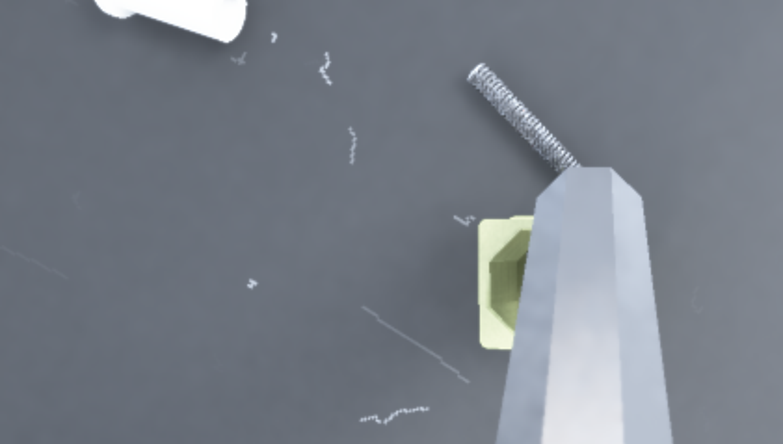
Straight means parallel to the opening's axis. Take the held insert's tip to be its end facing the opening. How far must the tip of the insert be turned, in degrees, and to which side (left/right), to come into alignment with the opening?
6 degrees, right
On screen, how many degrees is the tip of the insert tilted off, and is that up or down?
23°, up
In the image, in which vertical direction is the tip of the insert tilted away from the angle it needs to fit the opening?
Up
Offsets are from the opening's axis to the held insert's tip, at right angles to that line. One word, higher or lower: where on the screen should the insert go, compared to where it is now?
lower
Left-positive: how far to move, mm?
11 mm
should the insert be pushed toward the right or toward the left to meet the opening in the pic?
toward the left
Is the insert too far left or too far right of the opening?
right
